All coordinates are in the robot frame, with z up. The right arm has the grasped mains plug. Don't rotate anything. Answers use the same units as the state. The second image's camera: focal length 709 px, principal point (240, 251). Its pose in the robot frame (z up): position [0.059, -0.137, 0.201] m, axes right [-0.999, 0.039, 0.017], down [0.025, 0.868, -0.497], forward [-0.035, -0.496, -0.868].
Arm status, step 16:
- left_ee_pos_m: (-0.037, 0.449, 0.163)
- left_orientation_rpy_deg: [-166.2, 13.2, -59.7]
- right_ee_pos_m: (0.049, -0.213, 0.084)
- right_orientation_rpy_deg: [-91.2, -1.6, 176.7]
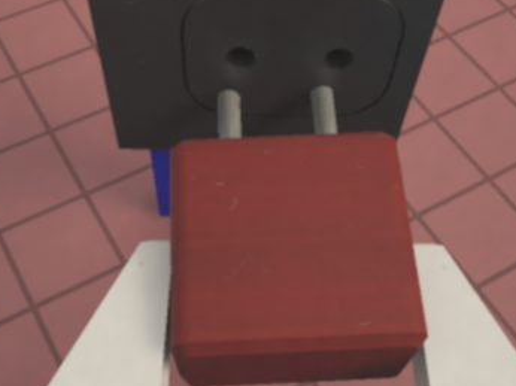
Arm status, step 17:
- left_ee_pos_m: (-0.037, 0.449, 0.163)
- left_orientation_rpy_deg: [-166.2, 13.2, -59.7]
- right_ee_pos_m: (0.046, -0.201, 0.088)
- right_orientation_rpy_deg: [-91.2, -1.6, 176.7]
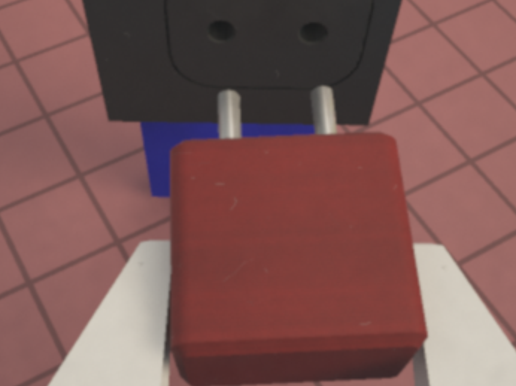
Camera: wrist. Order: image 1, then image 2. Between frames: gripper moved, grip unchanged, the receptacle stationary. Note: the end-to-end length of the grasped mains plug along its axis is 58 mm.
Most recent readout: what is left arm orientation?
[-166.2, 13.2, -59.7]
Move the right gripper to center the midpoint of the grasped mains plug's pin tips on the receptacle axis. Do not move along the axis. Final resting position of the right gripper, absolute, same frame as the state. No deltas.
(0.048, -0.201, 0.093)
